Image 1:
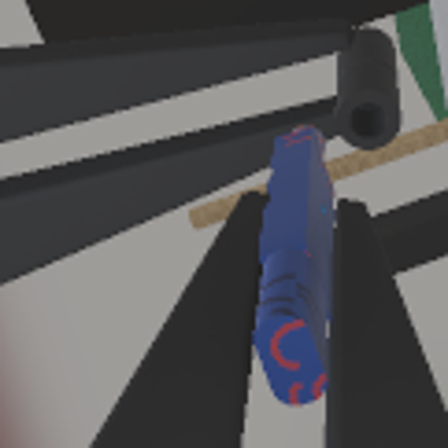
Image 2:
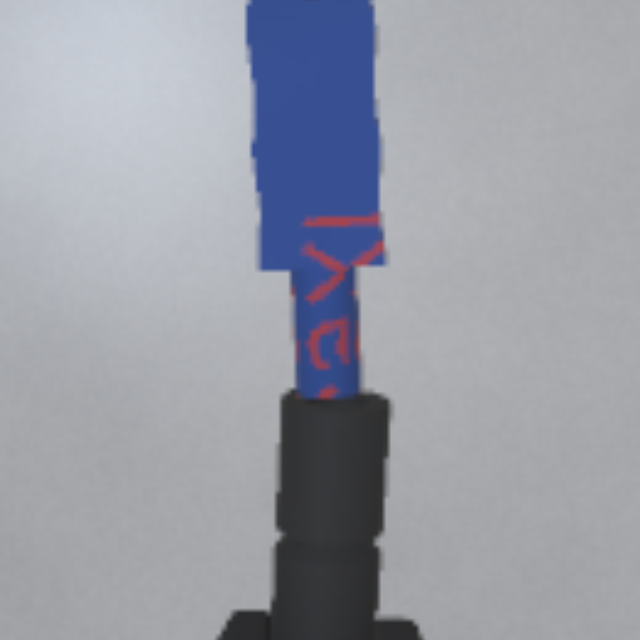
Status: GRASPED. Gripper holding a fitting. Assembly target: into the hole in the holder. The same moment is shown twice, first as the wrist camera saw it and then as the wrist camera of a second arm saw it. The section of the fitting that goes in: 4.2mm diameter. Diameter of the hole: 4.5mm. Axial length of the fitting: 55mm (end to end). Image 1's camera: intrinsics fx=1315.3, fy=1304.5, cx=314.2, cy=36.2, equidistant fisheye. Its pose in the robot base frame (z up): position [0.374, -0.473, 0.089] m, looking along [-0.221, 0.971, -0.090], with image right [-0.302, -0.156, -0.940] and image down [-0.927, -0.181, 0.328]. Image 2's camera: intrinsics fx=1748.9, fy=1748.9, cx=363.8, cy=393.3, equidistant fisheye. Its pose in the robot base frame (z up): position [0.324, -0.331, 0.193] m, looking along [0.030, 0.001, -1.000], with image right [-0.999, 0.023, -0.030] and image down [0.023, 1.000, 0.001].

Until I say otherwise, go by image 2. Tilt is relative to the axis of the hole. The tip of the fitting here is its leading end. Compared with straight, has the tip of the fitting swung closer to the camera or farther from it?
closer

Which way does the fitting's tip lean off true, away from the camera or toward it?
Toward
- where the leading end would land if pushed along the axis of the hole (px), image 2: [327, 424]

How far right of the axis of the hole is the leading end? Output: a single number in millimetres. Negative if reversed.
-0.5

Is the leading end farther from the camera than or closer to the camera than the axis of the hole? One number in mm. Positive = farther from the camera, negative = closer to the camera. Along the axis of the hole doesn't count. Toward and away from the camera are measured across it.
-7.2

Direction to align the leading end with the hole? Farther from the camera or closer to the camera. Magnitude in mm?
farther, 7.2 mm

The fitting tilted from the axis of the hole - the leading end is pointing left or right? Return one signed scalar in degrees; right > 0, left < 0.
6
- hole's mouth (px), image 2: [336, 399]
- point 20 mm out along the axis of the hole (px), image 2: [353, 106]
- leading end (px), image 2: [329, 393]
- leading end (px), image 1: [306, 143]
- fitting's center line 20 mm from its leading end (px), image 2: [314, 79]
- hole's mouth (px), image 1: [368, 120]
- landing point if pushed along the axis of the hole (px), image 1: [307, 135]
